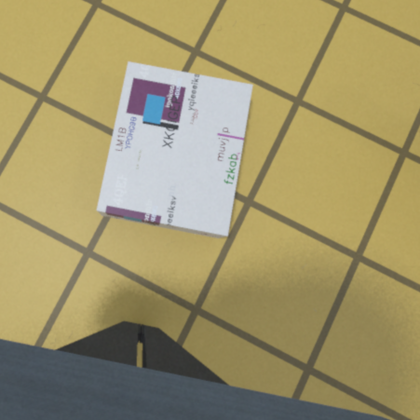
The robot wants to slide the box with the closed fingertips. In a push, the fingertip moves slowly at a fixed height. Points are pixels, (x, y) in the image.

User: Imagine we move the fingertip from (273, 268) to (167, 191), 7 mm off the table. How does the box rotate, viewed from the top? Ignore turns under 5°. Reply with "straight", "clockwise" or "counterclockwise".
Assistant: clockwise
